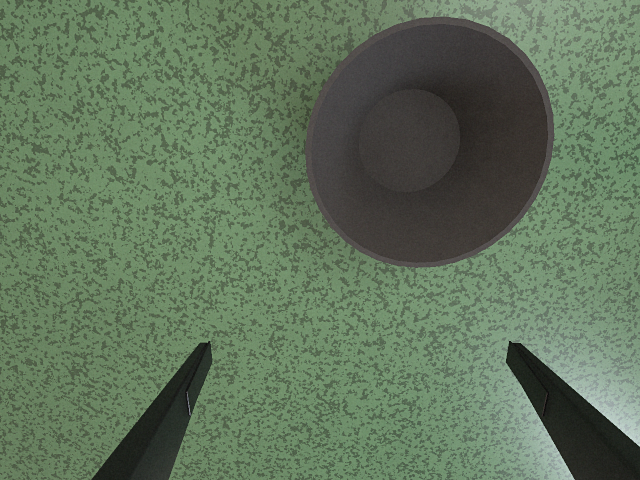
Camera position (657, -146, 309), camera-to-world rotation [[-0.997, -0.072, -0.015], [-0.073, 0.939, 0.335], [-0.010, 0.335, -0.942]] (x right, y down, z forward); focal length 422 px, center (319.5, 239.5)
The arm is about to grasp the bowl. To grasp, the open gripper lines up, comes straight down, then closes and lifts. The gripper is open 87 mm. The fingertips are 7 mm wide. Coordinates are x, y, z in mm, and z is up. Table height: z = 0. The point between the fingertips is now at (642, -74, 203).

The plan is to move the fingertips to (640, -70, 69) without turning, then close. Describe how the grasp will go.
The fingers miss it, and close on air.

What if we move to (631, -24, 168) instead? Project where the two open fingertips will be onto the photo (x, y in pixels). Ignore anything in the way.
(260, 407) and (471, 407)

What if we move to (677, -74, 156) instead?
(153, 276) and (371, 276)

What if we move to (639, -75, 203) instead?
(221, 351) and (518, 351)
